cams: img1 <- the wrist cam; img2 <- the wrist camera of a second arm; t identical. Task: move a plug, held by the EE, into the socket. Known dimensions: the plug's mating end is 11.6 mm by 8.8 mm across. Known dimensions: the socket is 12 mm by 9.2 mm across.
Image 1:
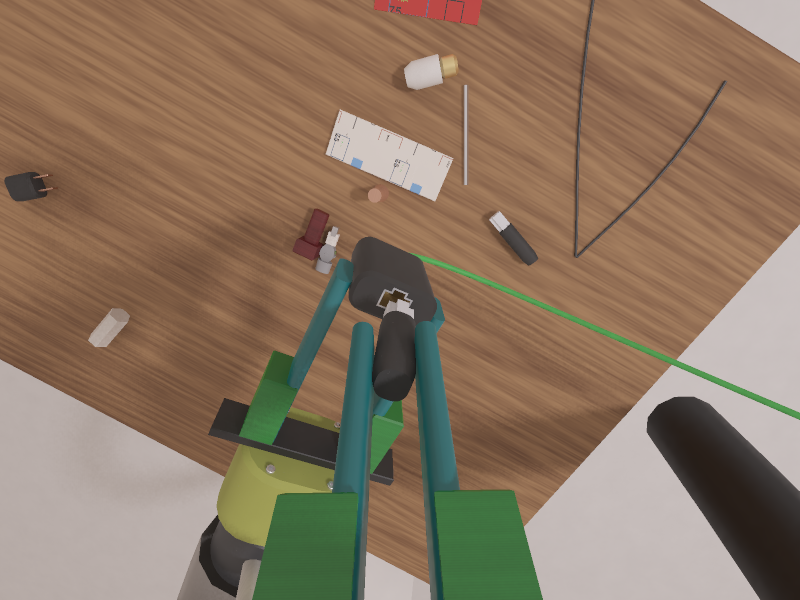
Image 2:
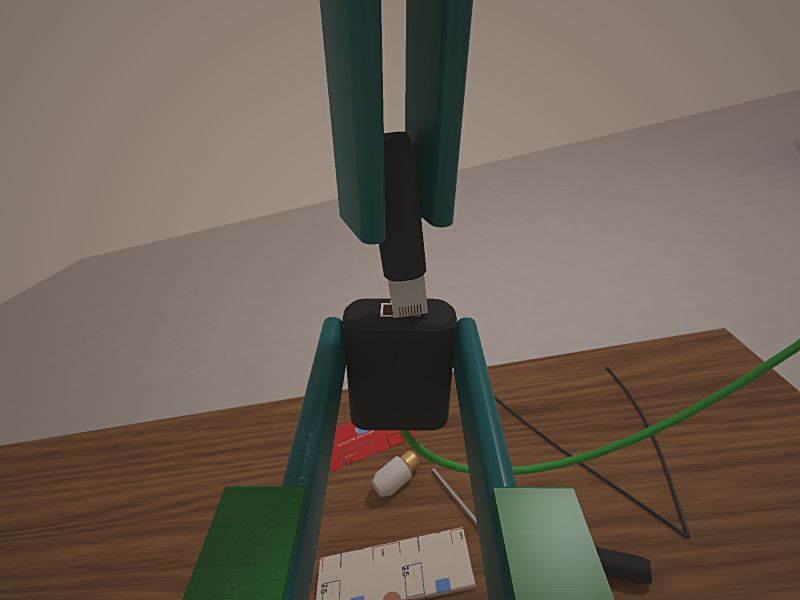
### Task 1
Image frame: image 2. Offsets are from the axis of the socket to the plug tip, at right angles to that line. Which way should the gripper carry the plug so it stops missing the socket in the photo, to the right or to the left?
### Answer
It should carry it to the left.

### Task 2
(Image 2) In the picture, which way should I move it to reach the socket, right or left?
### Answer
left

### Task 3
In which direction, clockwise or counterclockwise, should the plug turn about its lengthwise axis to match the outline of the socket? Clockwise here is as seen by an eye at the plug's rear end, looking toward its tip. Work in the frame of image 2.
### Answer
clockwise

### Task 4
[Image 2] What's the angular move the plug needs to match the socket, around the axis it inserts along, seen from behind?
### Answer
5.0 degrees clockwise

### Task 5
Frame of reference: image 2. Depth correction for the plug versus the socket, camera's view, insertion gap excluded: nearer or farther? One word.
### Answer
farther

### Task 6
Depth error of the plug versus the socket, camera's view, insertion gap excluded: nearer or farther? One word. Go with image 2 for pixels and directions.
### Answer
nearer

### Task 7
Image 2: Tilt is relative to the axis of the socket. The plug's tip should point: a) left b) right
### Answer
a
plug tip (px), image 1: [398, 311]
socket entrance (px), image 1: [394, 302]
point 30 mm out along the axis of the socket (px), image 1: [399, 339]
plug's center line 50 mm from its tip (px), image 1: [393, 374]
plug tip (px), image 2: [409, 311]
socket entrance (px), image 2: [400, 309]
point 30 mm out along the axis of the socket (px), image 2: [400, 227]
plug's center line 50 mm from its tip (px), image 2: [390, 160]
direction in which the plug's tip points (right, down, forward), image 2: [0.12, 0.85, 0.50]
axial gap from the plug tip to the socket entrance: 1 mm
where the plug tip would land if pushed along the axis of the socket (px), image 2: [409, 313]
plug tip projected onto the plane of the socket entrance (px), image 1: [398, 310]
